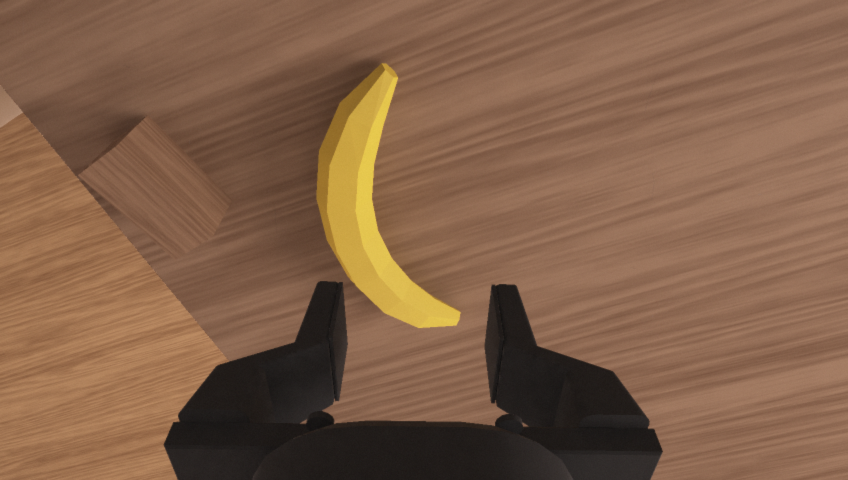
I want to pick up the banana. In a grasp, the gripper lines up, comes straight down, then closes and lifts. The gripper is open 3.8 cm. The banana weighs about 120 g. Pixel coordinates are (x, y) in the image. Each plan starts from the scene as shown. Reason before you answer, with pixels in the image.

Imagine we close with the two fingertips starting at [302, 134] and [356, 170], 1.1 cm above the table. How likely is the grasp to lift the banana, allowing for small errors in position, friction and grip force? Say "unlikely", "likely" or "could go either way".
Way in: a finger hits the banana at [351, 203].
Answer: unlikely

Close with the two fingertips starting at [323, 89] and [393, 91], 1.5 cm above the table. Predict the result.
Way in: clear.
The fingers overlap it by 0.8 cm from their tips.
They meet a corner or a slope.
That's too steep for friction to hold.
Answer: It slips out of the fingers as they lift.
